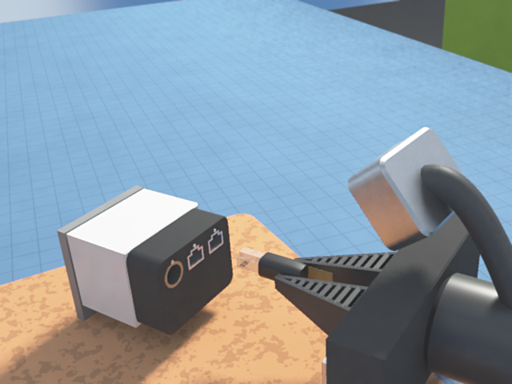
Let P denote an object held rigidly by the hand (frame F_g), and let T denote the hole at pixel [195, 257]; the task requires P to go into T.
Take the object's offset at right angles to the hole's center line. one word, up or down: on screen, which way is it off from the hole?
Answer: up

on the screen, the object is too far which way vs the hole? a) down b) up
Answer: b

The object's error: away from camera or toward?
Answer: Away from the camera.

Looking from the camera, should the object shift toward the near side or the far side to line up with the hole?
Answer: Near side

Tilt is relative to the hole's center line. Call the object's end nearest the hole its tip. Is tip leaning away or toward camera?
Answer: toward
